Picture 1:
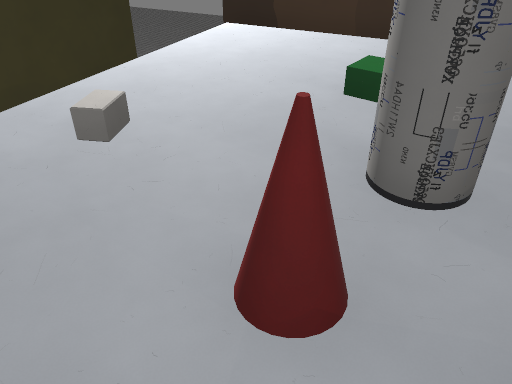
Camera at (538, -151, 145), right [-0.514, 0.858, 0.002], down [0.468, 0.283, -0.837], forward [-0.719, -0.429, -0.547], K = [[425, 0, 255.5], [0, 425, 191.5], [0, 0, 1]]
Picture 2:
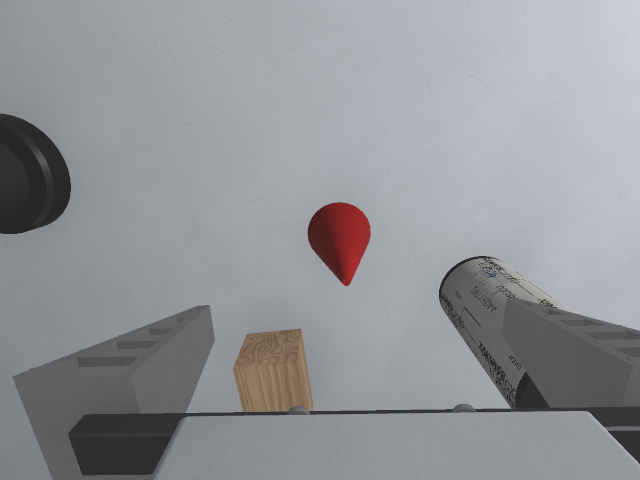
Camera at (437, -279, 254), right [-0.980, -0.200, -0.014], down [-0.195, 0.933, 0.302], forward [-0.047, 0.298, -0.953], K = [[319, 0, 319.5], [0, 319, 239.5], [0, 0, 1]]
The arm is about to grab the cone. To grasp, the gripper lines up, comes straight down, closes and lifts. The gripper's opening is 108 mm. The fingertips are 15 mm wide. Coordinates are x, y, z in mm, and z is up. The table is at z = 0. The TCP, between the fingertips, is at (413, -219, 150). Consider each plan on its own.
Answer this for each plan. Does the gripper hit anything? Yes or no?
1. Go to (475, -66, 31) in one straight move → Yes
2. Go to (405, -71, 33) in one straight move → Yes
